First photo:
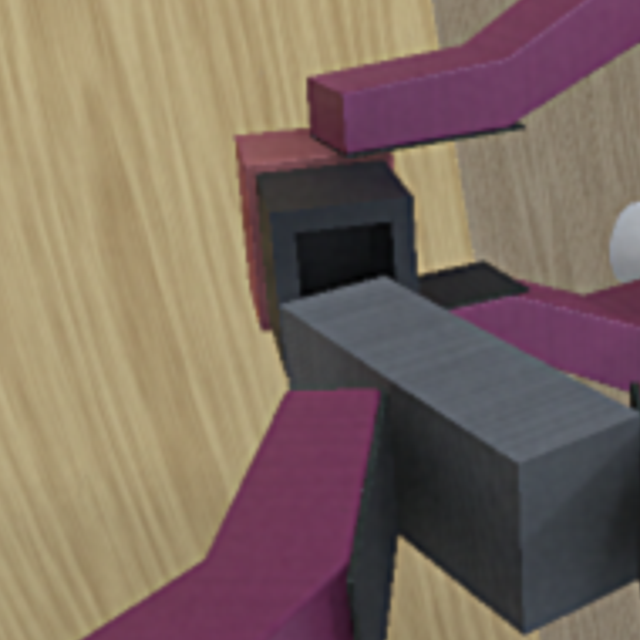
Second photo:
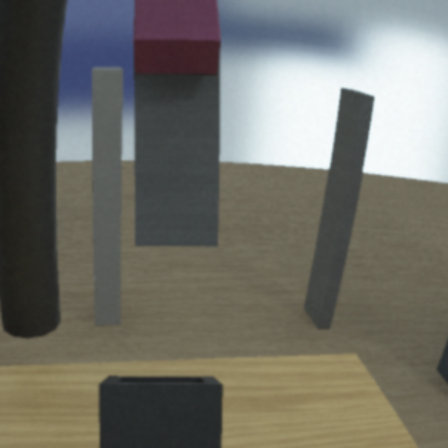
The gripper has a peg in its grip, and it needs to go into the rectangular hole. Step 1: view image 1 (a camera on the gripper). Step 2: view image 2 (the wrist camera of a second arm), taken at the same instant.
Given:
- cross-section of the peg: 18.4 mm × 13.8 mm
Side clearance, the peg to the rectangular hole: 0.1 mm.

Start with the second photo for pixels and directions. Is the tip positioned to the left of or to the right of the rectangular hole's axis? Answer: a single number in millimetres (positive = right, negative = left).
3.3
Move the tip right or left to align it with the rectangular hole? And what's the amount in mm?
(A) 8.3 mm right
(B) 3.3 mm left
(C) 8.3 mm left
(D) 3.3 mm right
B
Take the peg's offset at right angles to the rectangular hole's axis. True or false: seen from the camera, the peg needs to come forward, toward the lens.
True
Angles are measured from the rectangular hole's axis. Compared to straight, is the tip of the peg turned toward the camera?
No
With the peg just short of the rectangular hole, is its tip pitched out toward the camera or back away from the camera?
Back away from the camera
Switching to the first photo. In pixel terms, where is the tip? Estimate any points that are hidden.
(339, 362)
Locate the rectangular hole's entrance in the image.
(348, 288)
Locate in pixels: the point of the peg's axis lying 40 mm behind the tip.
(550, 505)
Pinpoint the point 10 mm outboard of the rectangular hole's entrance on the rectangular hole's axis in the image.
(361, 314)
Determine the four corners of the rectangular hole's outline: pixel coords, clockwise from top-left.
(294, 232), (392, 221), (399, 341), (306, 353)
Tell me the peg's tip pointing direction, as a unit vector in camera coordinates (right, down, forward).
[-0.60, -0.22, 0.77]
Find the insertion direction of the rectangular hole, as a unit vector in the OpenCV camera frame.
[-0.30, -0.27, 0.91]
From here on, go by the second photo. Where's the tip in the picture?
(175, 241)
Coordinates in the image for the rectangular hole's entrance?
(160, 379)
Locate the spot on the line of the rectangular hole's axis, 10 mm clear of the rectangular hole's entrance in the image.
(161, 334)
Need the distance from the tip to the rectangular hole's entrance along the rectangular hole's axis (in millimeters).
31.9 mm
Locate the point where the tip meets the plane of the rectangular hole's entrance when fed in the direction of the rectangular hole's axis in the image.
(175, 377)
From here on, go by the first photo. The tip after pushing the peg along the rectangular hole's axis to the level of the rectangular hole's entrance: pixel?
(302, 271)
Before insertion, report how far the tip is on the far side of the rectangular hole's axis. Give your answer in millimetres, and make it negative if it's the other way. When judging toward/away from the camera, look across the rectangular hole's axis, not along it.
-5.3
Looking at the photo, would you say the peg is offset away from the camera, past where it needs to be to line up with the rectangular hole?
No
